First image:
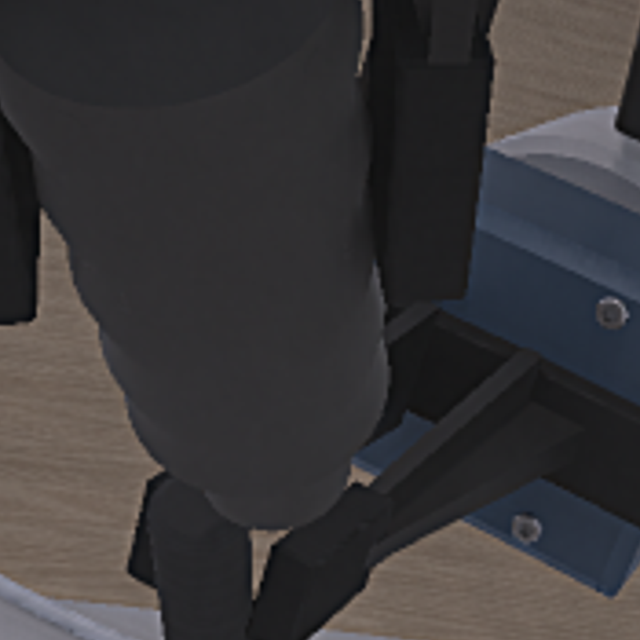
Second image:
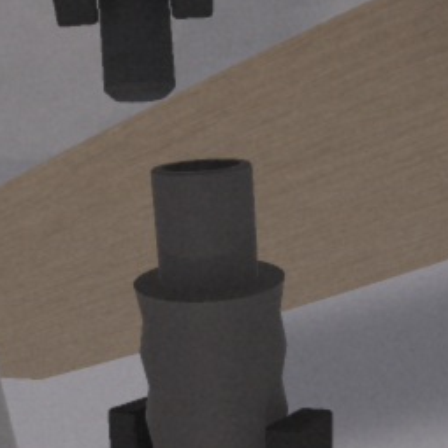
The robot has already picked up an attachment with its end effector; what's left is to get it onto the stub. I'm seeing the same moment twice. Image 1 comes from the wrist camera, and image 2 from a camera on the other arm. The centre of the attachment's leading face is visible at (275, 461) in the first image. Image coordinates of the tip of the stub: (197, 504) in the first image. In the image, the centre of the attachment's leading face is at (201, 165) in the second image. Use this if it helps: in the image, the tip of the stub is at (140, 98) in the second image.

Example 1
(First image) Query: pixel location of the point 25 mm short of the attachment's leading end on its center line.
(246, 335)
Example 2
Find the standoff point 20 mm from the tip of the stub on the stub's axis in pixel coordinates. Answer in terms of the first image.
(187, 386)
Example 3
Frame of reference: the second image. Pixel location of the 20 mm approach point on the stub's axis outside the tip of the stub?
(149, 227)
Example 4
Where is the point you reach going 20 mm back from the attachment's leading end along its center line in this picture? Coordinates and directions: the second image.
(209, 292)
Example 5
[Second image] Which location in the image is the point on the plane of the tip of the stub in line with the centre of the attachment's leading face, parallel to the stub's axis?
(195, 92)
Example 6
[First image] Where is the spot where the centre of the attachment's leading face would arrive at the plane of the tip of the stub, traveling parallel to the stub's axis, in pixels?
(275, 524)
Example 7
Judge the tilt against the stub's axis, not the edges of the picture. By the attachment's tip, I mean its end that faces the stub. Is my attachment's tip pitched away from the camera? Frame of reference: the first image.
Yes.
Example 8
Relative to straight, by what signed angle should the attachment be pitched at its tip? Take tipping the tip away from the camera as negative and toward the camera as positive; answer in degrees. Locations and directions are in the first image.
+10°
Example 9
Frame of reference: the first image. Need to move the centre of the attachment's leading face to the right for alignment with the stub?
No
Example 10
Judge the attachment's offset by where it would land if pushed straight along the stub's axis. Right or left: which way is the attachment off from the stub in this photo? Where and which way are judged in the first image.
It's off to the right.
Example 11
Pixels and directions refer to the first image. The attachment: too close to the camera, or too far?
Too close
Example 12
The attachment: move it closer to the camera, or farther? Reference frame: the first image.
Farther
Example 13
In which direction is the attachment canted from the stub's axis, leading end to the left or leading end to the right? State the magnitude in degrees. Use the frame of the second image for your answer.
1 degree left
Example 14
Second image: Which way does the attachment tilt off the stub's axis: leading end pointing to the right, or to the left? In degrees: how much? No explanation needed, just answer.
1 degree left
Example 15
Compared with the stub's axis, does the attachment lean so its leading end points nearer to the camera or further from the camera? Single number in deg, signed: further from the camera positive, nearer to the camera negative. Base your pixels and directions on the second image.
-12
